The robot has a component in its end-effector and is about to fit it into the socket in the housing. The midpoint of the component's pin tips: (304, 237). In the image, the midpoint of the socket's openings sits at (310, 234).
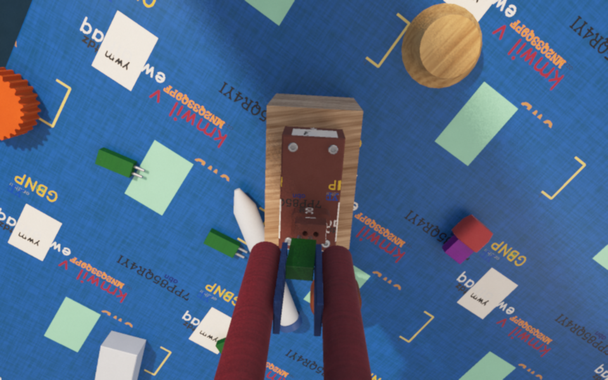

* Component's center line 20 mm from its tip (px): (301, 259)
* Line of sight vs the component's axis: 27.5 degrees
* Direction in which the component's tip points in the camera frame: [0.06, -0.35, 0.94]
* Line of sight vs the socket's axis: 27.0 degrees
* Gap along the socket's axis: 1.6 mm
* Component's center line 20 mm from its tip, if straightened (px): (303, 259)
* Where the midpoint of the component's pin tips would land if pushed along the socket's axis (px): (304, 235)
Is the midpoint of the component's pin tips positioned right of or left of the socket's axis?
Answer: Left
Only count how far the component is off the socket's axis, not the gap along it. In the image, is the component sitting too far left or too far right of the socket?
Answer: Left
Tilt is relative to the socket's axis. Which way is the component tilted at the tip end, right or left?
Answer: Right
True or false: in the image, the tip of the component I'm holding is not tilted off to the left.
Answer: True
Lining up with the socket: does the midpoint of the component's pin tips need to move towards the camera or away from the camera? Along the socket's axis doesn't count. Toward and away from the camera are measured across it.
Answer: Towards
